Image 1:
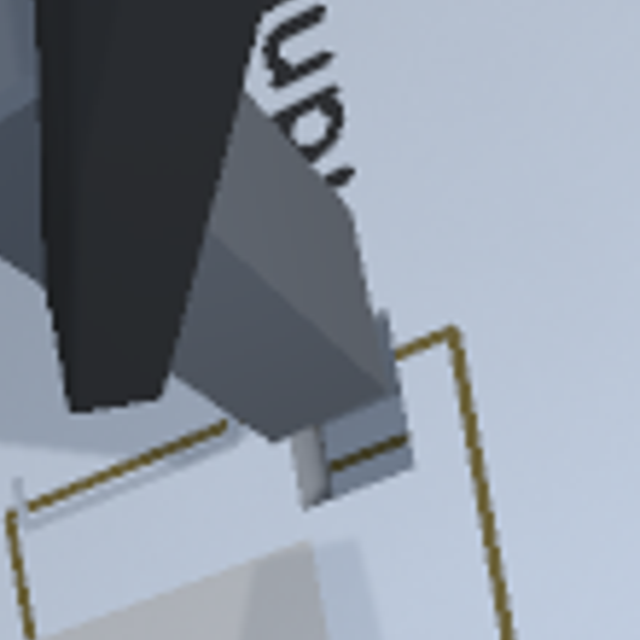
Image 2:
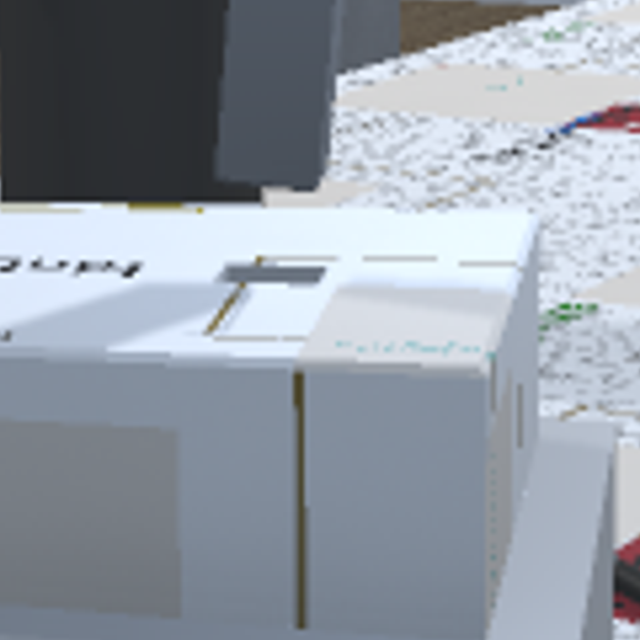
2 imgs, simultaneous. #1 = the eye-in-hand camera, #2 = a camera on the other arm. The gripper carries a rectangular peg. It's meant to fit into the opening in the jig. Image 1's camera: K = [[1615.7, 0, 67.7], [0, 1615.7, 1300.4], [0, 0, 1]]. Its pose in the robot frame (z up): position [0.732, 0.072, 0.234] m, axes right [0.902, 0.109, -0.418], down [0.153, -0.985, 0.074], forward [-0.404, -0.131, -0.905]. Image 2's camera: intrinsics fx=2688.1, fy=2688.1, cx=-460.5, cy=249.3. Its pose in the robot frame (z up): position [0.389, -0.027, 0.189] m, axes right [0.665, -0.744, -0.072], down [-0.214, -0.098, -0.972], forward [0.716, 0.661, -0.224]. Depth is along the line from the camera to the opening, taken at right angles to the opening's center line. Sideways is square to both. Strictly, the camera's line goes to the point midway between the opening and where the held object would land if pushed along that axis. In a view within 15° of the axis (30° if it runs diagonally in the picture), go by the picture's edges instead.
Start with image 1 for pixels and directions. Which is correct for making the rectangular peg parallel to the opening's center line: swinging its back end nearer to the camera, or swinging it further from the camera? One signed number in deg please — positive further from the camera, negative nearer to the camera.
4
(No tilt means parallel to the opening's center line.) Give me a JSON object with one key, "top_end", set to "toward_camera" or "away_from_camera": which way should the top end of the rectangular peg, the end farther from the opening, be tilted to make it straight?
{"top_end": "away_from_camera"}
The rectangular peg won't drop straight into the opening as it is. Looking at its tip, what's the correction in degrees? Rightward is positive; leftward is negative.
-7°
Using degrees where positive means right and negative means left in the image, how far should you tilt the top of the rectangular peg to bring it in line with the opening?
7°
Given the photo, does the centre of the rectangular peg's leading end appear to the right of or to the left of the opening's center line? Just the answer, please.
right
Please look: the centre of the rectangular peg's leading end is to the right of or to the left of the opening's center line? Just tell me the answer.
right
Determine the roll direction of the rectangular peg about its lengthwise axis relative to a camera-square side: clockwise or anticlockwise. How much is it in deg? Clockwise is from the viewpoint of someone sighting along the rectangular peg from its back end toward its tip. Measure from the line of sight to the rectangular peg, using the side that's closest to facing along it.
clockwise, 33°
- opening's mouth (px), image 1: (343, 410)
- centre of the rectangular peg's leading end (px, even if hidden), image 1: (314, 333)
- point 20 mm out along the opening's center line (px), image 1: (266, 285)
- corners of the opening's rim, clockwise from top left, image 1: (274, 355), (386, 307), (415, 467), (302, 511)
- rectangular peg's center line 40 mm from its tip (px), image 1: (36, 85)
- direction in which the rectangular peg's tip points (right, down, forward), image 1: [0.48, -0.19, 0.85]
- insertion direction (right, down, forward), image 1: [0.42, -0.07, 0.91]
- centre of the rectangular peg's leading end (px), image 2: (271, 178)
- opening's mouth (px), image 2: (271, 274)
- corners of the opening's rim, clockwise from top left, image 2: (226, 263), (328, 266), (318, 284), (212, 281)
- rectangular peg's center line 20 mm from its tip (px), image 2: (284, 22)
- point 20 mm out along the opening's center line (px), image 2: (269, 116)
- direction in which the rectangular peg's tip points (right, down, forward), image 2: [0.01, 0.93, 0.35]
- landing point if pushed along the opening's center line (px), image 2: (272, 272)
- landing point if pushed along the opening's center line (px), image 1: (357, 404)
